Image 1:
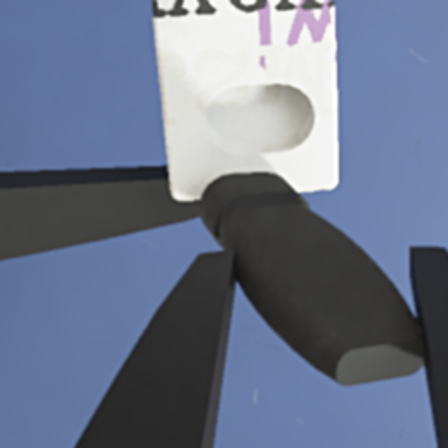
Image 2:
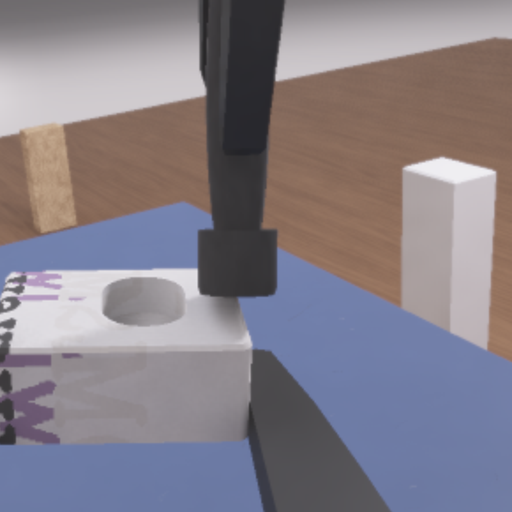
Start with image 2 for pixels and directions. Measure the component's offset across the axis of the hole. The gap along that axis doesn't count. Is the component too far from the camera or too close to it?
Too close to the camera, by 3 mm.
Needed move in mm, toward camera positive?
-3 mm
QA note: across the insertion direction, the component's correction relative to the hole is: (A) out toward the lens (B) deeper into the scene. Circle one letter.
B
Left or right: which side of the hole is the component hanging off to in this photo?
right
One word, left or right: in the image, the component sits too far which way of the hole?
right
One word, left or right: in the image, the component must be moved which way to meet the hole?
left
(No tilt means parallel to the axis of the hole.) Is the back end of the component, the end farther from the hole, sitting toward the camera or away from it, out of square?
Away from it
